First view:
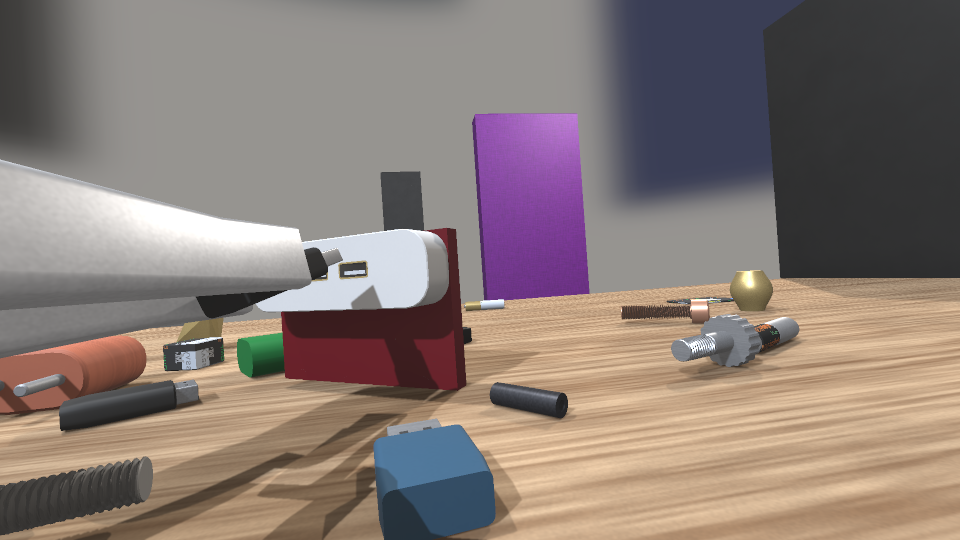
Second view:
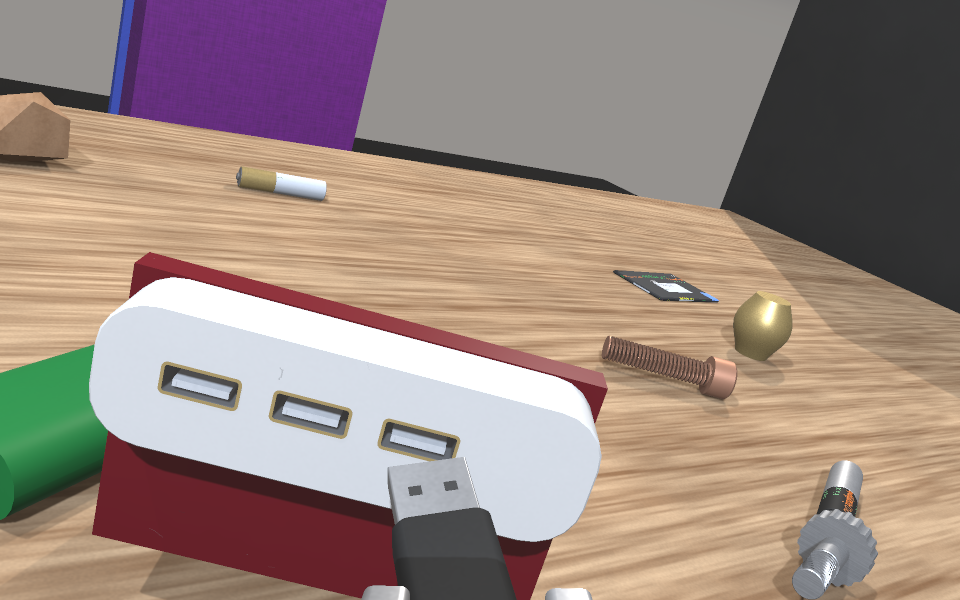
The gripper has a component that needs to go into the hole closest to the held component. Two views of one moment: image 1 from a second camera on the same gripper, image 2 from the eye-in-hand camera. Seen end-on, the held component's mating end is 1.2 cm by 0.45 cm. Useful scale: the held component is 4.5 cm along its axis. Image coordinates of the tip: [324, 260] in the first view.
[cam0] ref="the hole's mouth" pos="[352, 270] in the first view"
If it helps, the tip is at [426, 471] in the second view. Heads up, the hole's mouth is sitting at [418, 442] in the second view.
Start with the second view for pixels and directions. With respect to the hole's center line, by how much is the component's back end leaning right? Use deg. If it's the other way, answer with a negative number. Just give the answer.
+15.4
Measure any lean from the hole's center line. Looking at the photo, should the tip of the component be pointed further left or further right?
It should be pointed further right.
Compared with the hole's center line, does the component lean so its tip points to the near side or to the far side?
near side
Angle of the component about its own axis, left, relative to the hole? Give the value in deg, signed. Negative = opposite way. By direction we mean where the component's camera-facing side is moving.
+15.2
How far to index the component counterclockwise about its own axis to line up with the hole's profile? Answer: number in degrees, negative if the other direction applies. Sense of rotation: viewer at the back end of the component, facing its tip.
-15.2
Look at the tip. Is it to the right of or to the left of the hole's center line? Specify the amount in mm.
right, 1.9 mm
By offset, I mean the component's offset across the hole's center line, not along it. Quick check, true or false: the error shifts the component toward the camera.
True
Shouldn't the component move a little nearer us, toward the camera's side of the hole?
No
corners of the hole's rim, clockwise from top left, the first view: [339, 264], [366, 261], [367, 275], [340, 277]
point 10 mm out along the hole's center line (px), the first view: [332, 270]
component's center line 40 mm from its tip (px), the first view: [238, 289]
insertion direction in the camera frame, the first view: [0.43, -0.03, 0.90]
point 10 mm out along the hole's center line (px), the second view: [414, 472]
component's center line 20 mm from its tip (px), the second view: [452, 578]
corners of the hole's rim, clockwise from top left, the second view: [386, 420], [457, 439], [450, 463], [380, 445]
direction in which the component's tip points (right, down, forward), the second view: [-0.22, -0.55, 0.80]
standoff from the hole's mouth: 14.2 mm
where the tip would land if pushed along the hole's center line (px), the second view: [431, 427]
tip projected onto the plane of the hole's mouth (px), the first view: [355, 260]
